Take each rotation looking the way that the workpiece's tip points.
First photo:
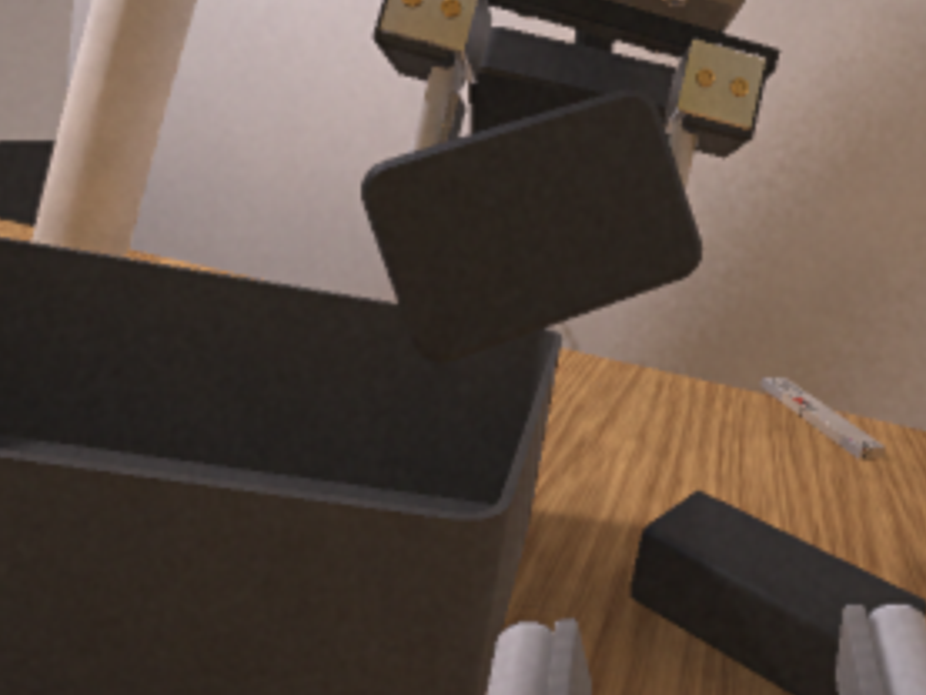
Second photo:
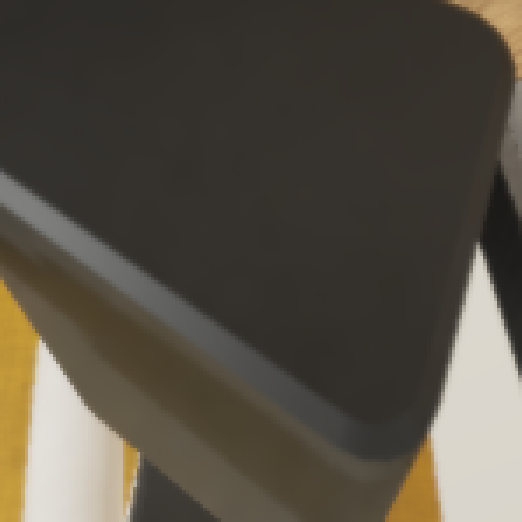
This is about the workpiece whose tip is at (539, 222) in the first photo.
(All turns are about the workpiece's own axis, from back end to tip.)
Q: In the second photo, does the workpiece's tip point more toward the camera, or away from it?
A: away
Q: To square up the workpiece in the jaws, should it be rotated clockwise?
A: no
